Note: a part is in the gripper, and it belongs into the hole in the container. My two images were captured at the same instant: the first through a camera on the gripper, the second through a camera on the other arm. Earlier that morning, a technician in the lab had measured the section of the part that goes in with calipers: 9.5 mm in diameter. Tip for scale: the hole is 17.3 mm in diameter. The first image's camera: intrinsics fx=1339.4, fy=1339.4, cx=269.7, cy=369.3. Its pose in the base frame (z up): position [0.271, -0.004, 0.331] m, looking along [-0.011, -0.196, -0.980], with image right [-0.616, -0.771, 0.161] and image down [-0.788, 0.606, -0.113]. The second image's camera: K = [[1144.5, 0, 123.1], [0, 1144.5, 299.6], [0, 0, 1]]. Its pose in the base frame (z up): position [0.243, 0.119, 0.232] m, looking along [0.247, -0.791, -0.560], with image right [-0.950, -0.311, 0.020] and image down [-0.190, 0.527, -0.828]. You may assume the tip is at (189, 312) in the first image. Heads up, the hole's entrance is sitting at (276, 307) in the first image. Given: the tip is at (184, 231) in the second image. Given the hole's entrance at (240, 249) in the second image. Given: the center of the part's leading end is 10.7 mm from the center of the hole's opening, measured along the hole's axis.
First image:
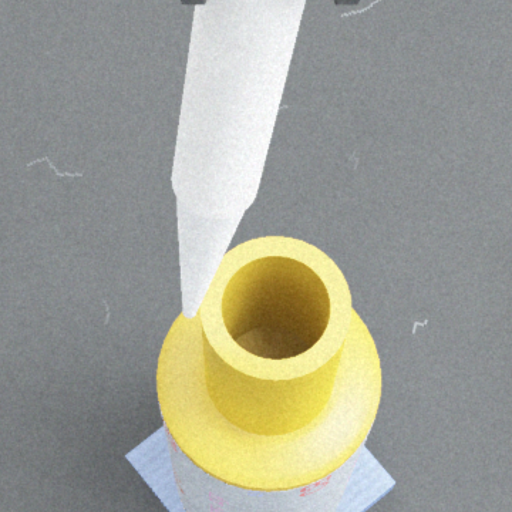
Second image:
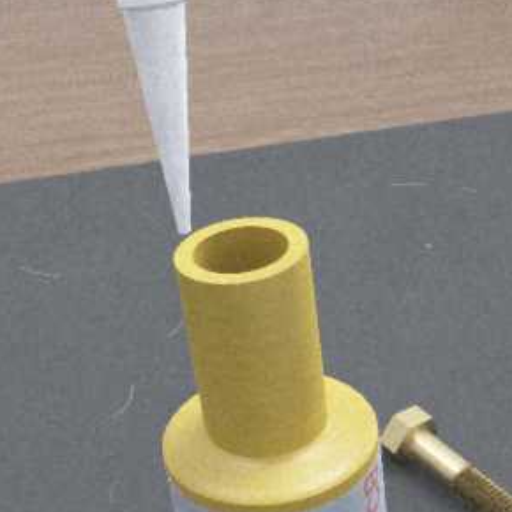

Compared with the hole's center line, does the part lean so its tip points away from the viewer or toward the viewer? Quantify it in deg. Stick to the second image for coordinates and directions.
toward, 9°

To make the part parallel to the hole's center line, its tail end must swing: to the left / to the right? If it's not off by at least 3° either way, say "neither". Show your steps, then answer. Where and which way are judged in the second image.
Tip at (184, 231)
30 mm back along its center line: (159, 49)
If it were straight, that would be at (153, 58)
The difference has a component of 6.2 px to the right
At about 6.51 px/mm, that's 6.2 / 6.51 = 1.0 mm
Its tail end leans asin(1.0 / 30) = 2° that way, so its tip points to the left
Final answer: neither

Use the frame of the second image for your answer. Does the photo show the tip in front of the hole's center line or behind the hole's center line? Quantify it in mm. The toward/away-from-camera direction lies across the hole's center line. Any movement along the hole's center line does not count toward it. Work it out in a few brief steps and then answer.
The second image: tip at (184, 231), hole at (240, 249)
The first image: tip at (189, 312), hole at (276, 307)
Let g be the gap along the axis, d the offset away from the second image's camera, and s the offset to the right in the second image
s ≈ -8.9 mm
In the second image it looks 4.2 mm out along the axis: 0.88 g + 0.47 d + 0.01 s = 4.2
In the first image it looks -2.0 mm out along the axis: 0.32 g + 0.85 d - 0.42 s = -2.0
Solving: g = 10.6 mm, d = -10.7 mm
Final answer: in front, 10.7 mm
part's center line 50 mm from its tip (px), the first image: (225, 125)
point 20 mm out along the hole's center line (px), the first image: (280, 262)
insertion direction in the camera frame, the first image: [-0.03, 0.28, 0.96]
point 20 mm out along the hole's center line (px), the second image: (224, 145)
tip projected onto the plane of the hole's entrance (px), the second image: (194, 287)
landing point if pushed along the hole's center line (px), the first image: (191, 333)
